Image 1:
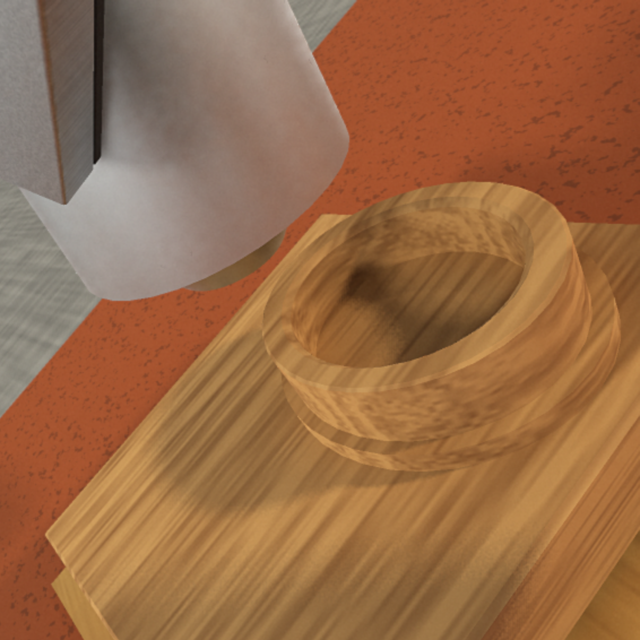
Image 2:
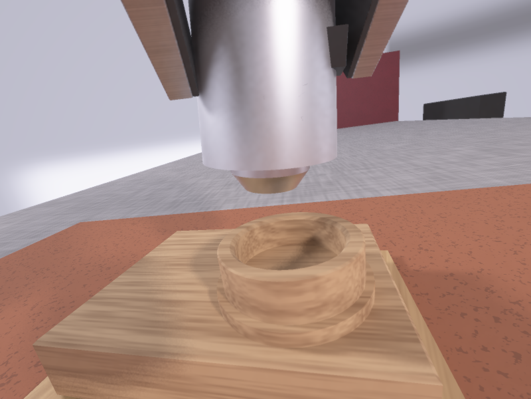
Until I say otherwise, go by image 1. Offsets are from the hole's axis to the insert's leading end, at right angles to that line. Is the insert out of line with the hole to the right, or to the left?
left
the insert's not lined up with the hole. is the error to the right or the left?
to the left
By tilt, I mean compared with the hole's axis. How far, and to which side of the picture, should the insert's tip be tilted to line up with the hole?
4.5° to the right
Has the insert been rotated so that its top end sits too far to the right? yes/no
yes
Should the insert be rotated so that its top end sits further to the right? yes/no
no
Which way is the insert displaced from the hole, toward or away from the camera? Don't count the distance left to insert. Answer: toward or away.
away
